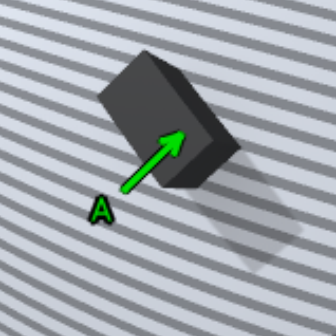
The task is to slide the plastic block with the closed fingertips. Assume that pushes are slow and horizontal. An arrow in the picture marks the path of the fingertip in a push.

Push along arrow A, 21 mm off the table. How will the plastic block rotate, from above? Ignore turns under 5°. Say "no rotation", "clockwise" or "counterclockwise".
counterclockwise
